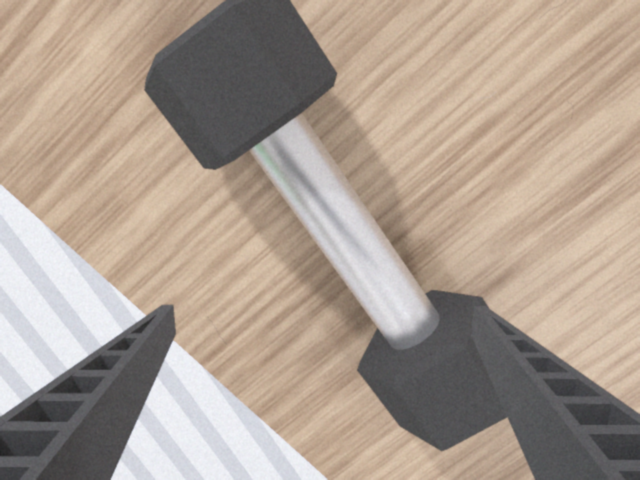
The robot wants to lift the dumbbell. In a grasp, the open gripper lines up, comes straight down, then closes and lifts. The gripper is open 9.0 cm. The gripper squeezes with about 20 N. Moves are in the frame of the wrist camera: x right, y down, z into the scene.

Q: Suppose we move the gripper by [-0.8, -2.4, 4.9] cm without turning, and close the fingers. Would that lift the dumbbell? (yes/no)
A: no

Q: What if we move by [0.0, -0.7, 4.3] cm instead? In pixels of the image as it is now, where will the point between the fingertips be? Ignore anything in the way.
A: [322, 285]

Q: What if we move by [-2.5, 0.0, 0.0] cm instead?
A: [239, 320]
